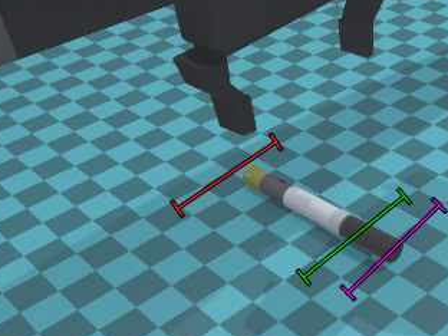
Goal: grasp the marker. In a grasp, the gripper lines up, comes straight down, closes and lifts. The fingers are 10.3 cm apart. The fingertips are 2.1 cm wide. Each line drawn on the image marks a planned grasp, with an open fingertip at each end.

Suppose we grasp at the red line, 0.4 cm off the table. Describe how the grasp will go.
The fingers miss it, and close on air.
